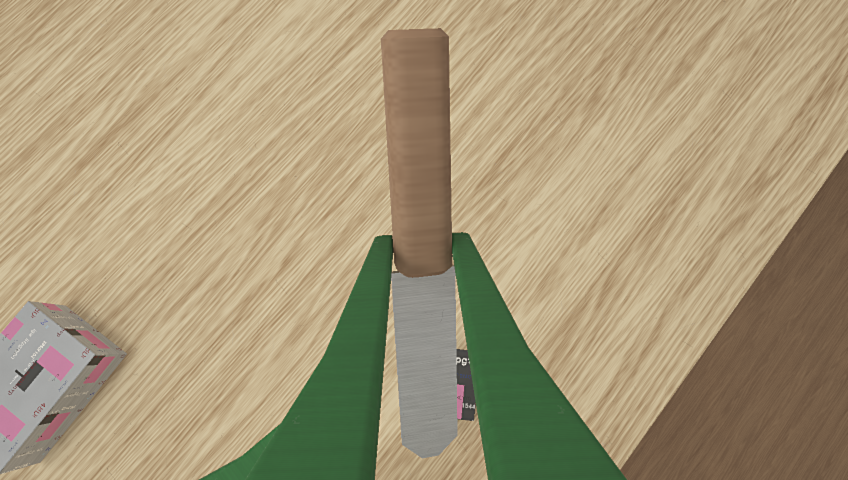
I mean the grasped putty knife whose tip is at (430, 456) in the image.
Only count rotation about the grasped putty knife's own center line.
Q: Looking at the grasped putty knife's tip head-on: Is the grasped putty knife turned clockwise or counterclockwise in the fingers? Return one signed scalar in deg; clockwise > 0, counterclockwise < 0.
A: +10
